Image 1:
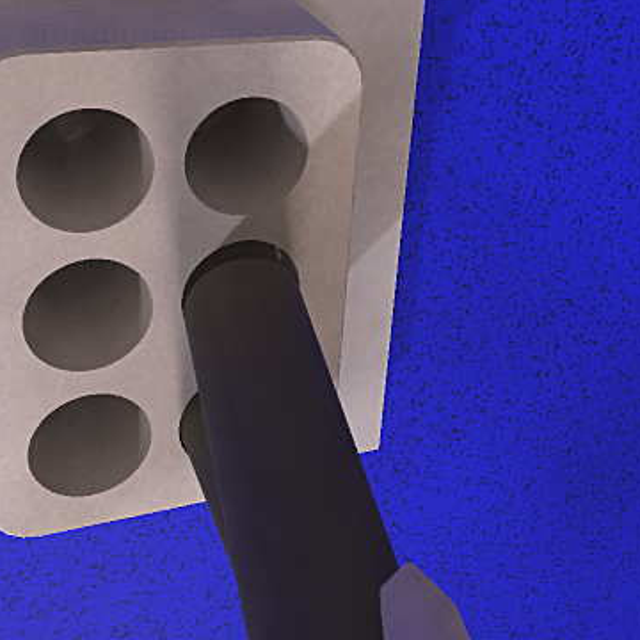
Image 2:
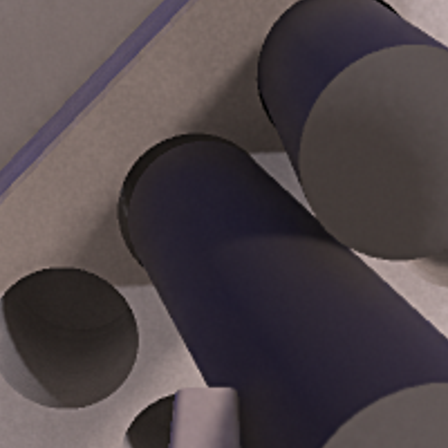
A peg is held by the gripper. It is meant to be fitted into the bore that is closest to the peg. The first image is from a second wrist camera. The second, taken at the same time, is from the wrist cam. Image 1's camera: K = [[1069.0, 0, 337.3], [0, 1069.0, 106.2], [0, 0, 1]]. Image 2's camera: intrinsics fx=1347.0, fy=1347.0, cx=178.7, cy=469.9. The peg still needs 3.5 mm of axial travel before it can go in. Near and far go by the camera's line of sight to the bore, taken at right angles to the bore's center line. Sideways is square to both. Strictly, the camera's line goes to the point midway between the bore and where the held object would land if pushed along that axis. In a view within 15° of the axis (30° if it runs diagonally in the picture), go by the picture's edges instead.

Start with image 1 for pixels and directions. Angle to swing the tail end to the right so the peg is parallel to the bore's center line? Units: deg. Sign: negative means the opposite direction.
9
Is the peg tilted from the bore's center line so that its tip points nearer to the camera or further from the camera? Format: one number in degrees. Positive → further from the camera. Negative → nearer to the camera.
-3
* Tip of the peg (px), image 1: [242, 307]
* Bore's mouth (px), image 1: [241, 294]
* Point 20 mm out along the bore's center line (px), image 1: [270, 346]
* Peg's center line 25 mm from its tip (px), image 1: [265, 389]
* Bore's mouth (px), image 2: [195, 212]
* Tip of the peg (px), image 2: [202, 216]
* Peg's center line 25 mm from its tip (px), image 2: [233, 257]
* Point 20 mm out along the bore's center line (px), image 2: [198, 242]
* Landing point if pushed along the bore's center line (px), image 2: [201, 211]
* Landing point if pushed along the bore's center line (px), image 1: [238, 298]
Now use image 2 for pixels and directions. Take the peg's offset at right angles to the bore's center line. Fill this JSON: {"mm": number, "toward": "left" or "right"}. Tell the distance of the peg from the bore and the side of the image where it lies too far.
{"mm": 1.0, "toward": "right"}
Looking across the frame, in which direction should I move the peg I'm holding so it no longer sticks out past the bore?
To the left.
